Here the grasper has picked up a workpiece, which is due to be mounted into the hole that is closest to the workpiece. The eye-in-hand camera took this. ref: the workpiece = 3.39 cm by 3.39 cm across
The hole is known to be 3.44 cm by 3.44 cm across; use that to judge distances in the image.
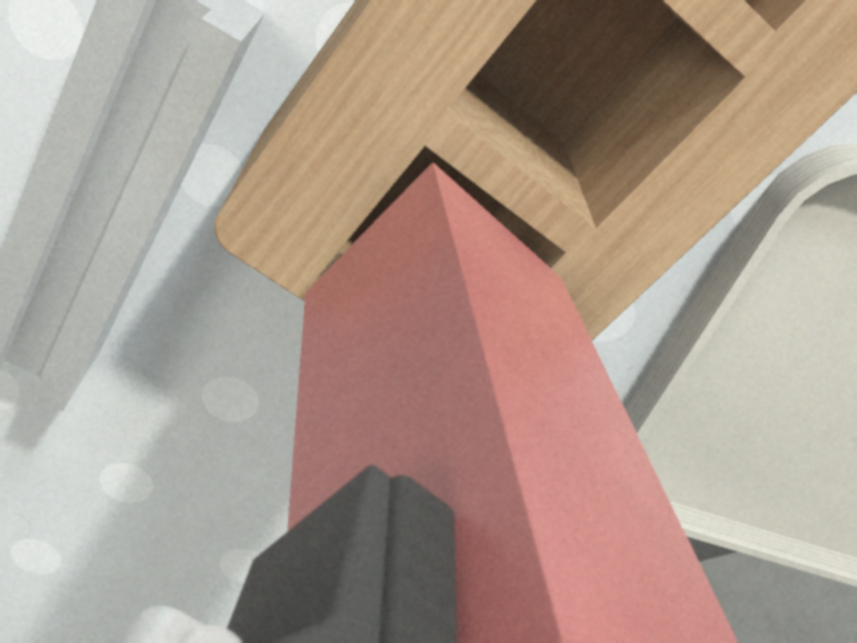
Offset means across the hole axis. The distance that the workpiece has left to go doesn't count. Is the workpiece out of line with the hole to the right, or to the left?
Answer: left
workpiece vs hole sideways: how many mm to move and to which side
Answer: 1.0 mm, right
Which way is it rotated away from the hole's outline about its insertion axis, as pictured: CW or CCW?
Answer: CW
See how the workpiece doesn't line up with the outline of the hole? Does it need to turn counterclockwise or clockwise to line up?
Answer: counterclockwise
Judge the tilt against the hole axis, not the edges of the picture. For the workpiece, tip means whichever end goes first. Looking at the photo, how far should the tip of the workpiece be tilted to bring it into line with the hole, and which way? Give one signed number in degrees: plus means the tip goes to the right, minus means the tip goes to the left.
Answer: 5.7°
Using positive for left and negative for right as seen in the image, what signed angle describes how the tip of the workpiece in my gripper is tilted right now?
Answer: 5.7°
